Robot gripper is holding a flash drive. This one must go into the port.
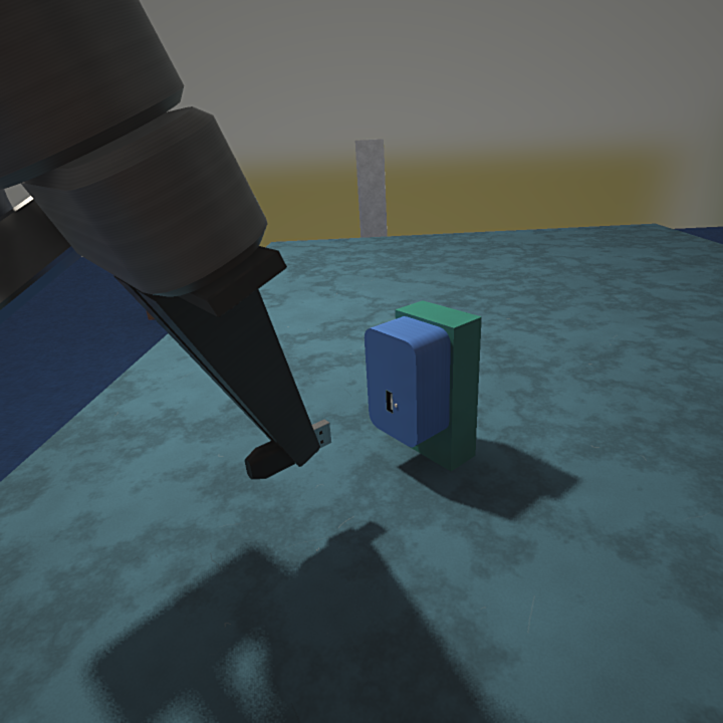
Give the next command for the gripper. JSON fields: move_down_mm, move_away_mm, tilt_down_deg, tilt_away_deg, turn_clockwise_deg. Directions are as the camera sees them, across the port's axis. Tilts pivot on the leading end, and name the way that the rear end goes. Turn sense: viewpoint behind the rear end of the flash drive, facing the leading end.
{"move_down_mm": 0.0, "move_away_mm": 0.0, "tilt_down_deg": 0, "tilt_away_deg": 0, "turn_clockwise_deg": 0}
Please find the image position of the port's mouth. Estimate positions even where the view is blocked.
[389, 401]
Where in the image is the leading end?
[328, 430]
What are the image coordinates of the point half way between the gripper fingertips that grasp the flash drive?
[303, 452]
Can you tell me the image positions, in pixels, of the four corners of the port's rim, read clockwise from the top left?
[385, 389], [392, 393], [393, 413], [386, 410]
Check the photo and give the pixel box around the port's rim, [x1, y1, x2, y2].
[385, 389, 393, 413]
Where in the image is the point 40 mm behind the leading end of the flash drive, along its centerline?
[255, 465]
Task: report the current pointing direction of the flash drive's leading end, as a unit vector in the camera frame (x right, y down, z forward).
[0.76, -0.30, 0.57]
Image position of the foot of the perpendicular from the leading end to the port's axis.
[328, 430]
